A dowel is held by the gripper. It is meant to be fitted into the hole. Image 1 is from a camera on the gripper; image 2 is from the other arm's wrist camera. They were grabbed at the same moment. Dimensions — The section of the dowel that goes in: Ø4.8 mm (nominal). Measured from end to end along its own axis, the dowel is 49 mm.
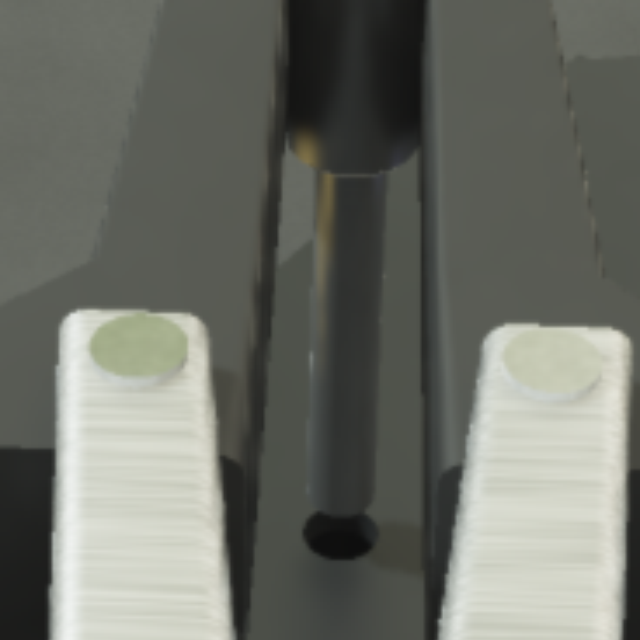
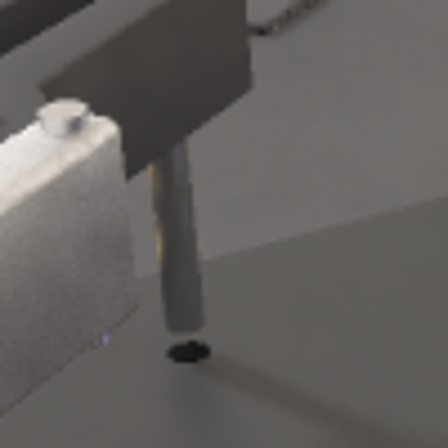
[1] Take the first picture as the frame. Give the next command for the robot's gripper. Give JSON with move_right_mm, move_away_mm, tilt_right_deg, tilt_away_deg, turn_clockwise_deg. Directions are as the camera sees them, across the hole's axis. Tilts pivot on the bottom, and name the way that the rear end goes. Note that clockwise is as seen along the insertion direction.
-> {"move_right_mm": 0.1, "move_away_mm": 0.0, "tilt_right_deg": 0, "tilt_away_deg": 0, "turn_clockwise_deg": 0}
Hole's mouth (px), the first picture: (340, 533)
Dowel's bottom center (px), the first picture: (340, 492)
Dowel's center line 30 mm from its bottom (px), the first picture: (352, 136)
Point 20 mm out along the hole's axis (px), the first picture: (348, 305)
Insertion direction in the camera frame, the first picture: [-0.03, 0.91, 0.42]
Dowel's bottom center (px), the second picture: (185, 324)
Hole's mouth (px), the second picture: (188, 352)
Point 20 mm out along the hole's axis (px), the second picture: (172, 199)
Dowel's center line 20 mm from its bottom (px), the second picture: (169, 170)
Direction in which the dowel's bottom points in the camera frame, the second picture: [0.09, 0.91, 0.40]
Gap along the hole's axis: 3.7 mm
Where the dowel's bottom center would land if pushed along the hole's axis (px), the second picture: (188, 352)
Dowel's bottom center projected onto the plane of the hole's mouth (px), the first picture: (339, 533)
